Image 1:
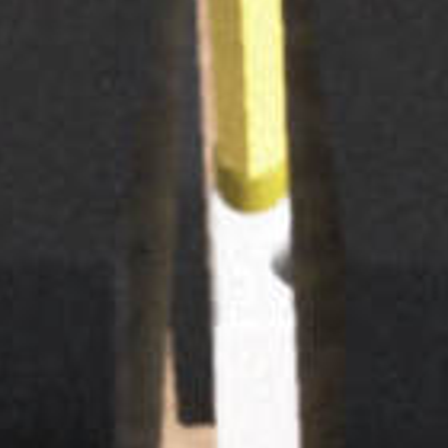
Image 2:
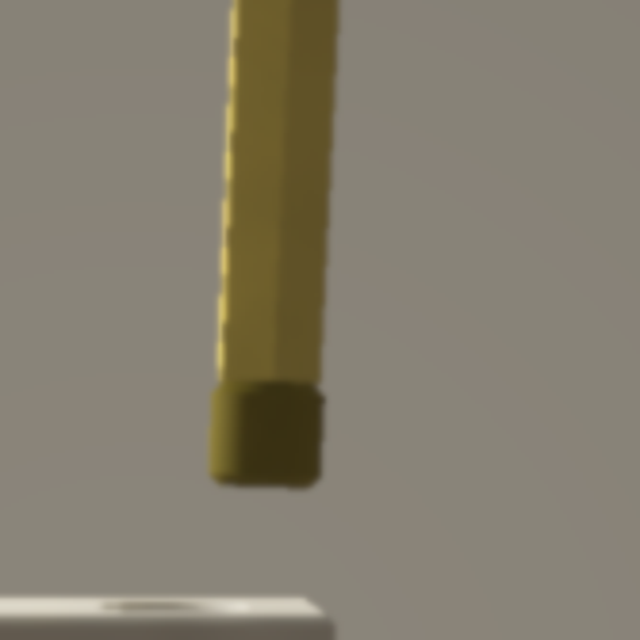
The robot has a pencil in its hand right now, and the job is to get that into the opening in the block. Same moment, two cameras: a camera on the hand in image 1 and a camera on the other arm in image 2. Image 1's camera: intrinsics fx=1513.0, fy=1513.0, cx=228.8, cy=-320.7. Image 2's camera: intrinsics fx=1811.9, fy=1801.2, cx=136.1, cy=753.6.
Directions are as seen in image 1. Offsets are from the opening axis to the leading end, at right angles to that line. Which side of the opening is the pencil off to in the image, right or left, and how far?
Left, 8.3 mm
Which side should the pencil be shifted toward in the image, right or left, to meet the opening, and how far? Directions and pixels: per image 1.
Right, 8.3 mm
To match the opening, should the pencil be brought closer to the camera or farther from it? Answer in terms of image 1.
Closer
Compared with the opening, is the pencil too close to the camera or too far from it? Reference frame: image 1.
Too far
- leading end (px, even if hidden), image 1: (251, 189)
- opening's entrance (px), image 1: (308, 250)
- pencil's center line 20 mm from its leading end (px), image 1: (246, 93)
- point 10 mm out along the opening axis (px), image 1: (310, 206)
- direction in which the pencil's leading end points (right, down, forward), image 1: [0.04, 0.82, 0.57]
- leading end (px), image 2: (263, 487)
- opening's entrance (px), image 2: (173, 606)
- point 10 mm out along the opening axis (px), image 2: (173, 497)
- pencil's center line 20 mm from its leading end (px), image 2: (274, 258)
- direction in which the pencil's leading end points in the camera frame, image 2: [-0.03, 0.99, 0.16]
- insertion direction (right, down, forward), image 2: [0.00, 0.99, 0.15]
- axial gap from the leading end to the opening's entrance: 10.9 mm
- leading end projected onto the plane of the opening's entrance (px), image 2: (262, 608)
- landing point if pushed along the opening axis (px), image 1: (251, 236)
